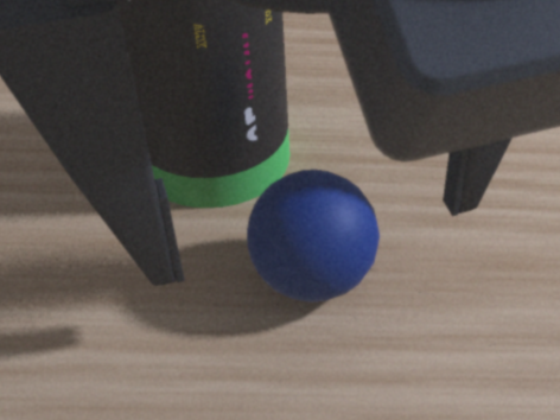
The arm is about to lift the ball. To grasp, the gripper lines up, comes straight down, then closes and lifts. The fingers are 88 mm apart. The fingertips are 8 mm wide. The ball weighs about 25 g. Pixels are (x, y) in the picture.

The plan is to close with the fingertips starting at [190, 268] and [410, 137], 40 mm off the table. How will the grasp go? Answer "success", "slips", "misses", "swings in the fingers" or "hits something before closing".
slips
